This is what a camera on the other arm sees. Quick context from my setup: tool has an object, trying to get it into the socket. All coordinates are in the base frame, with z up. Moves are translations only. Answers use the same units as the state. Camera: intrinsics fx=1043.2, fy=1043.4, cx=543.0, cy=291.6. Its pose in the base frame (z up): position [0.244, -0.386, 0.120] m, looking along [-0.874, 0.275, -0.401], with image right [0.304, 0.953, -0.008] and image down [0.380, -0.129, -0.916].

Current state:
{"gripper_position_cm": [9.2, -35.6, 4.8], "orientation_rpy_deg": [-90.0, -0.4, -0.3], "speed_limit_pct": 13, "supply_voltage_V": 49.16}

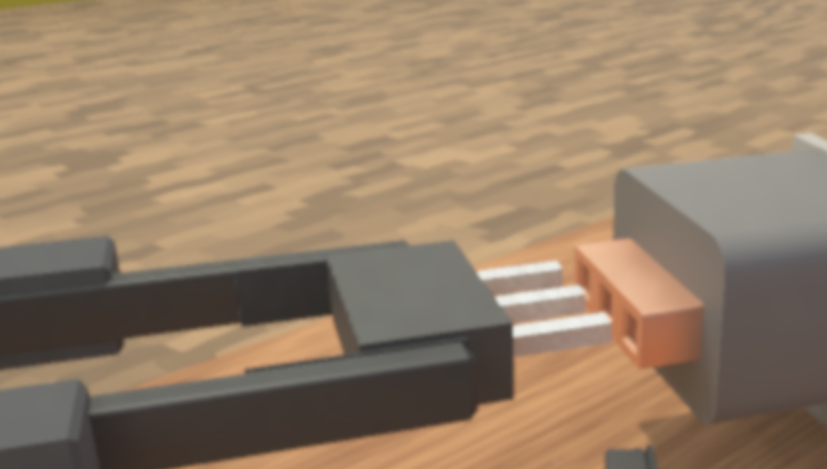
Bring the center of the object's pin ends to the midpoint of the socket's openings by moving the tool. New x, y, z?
[7.7, -34.6, 4.0]
